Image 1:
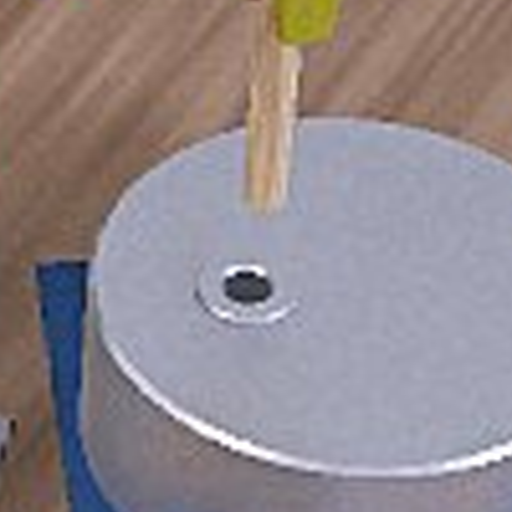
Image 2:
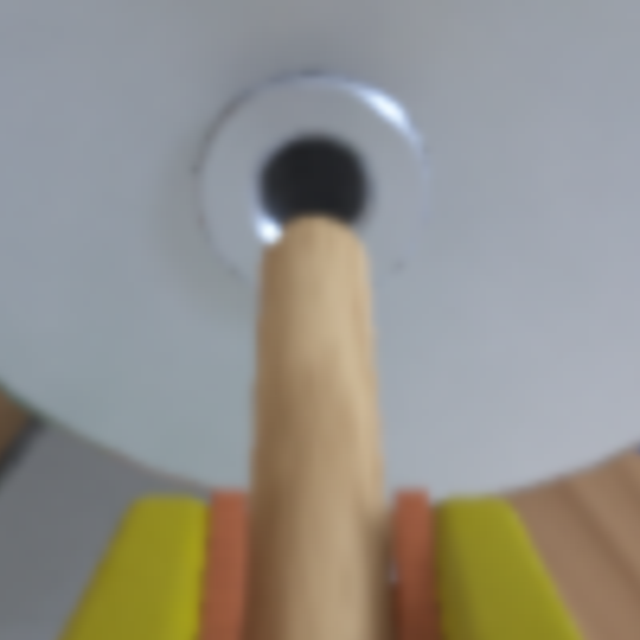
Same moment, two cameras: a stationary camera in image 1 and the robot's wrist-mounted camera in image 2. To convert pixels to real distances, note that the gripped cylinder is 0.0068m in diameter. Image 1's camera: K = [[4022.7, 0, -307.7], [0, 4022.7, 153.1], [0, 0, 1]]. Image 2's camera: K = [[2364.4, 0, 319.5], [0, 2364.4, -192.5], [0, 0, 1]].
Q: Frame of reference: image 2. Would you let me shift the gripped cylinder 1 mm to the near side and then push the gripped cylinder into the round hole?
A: No. That move goes the wrong way. Move the gripped cylinder 1 mm to the far side. Then slide it straight in.
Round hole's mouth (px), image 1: (247, 284)
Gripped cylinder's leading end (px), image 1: (263, 198)
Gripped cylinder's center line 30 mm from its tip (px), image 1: (277, 50)
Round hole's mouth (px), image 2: (312, 193)
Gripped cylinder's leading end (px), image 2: (314, 267)
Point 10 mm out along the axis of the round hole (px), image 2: (312, 242)
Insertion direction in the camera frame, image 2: [0.00, -0.17, 0.99]
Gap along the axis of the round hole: 18 mm
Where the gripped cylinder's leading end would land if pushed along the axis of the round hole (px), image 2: (314, 175)
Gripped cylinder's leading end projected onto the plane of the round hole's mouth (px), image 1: (254, 283)
